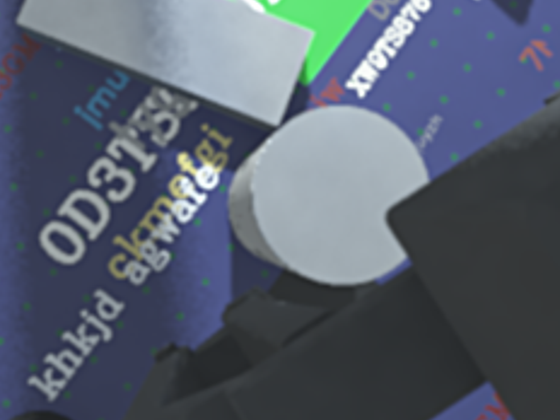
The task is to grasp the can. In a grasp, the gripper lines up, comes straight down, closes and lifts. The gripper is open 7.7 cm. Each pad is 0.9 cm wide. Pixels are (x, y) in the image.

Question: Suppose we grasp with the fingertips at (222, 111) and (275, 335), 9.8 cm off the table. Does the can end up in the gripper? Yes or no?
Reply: No
